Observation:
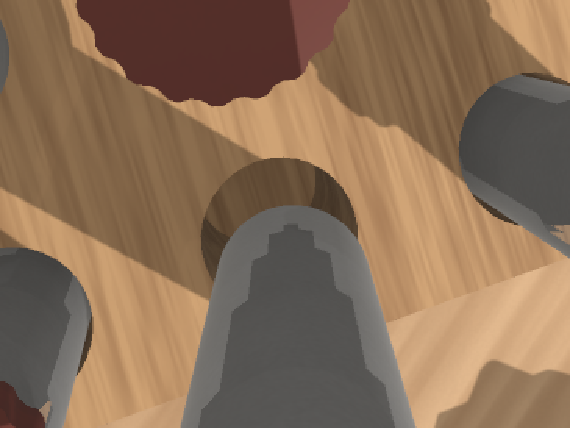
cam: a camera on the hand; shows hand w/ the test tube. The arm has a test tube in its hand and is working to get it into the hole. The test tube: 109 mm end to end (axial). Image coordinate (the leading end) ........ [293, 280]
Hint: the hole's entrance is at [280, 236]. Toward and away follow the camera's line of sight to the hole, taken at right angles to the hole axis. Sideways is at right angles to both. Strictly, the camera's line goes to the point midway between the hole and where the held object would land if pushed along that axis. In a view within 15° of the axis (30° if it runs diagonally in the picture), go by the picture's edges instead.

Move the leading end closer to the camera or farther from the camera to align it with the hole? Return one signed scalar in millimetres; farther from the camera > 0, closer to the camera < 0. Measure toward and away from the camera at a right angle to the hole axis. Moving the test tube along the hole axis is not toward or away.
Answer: -4.6
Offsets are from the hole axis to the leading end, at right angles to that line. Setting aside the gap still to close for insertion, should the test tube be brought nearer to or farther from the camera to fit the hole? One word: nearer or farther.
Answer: nearer
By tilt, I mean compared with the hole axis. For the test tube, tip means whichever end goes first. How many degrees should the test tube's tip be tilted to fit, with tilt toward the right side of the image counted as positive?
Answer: -6.6°
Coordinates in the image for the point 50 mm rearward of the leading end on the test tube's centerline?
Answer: [297, 425]
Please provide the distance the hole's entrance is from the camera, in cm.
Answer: 17.1 cm
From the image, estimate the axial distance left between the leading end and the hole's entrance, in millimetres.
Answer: 9.8 mm
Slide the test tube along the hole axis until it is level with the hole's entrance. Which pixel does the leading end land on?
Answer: [286, 263]
